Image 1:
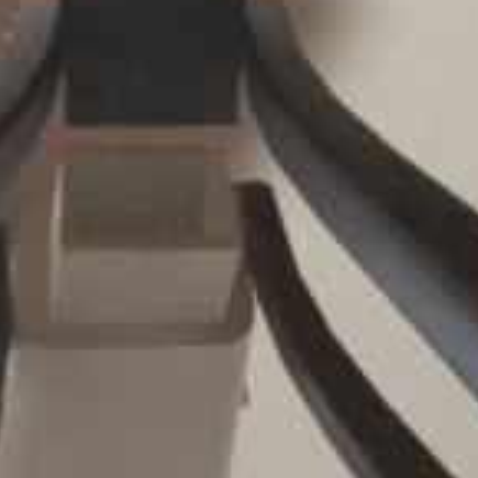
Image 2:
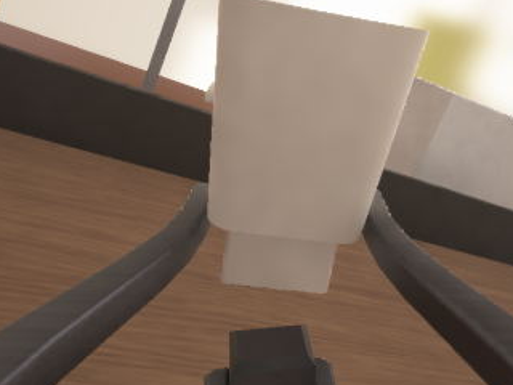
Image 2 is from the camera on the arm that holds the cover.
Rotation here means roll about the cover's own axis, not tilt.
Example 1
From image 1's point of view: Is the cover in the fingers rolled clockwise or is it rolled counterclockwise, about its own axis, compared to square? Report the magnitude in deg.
4° clockwise
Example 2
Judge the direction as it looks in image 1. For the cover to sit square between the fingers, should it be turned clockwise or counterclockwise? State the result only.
Counterclockwise
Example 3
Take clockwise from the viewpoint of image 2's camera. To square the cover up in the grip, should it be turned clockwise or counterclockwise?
Clockwise
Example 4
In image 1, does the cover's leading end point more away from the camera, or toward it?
Toward
